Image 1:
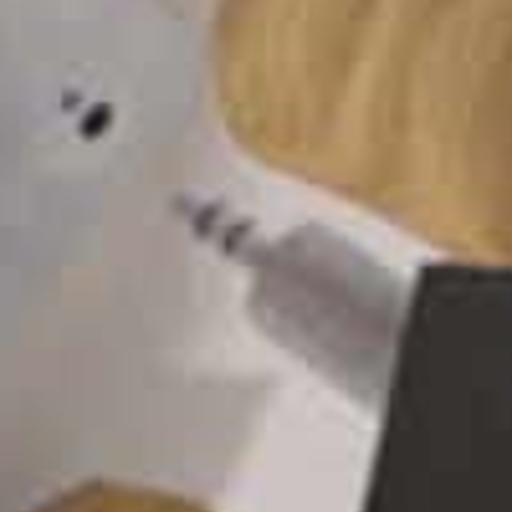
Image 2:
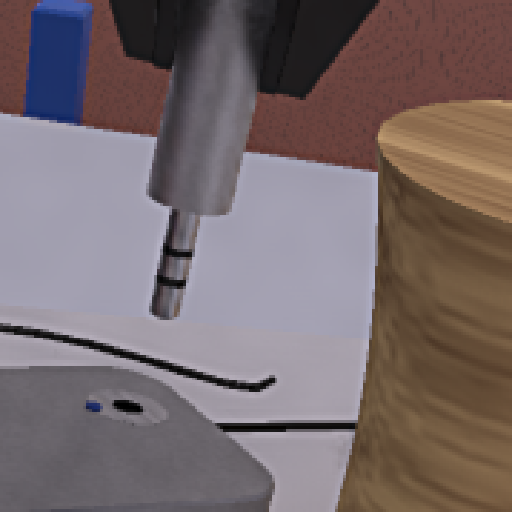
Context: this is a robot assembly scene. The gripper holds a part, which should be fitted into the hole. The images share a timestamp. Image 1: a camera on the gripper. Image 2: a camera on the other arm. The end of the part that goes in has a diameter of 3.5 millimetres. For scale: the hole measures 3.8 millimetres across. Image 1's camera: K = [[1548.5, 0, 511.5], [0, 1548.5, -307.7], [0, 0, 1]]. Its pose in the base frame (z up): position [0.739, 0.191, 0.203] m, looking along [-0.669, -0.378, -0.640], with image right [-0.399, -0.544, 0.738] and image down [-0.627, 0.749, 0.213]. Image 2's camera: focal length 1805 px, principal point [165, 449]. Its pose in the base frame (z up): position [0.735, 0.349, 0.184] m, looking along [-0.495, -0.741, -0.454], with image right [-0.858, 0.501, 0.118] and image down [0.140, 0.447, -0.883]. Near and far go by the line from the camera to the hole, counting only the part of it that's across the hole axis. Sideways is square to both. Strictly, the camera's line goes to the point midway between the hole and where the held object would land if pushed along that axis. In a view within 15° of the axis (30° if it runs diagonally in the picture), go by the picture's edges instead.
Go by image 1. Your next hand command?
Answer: Shift the part 1.3 mm toward the top of the picture and 1.1 mm nearer to the camera. Then push it straight in.
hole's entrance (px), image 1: [96, 121]
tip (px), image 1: [179, 197]
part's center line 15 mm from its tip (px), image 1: [298, 281]
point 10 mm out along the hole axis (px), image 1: [167, 170]
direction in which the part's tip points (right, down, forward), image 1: [-0.78, -0.27, 0.57]
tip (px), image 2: [163, 316]
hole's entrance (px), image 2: [127, 407]
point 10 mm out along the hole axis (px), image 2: [145, 328]
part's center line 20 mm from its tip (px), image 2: [200, 148]
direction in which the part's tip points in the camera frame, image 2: [-0.20, 0.89, 0.40]
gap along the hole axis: 12.0 mm
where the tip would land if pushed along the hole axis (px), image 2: [141, 411]
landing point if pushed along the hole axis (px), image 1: [94, 137]
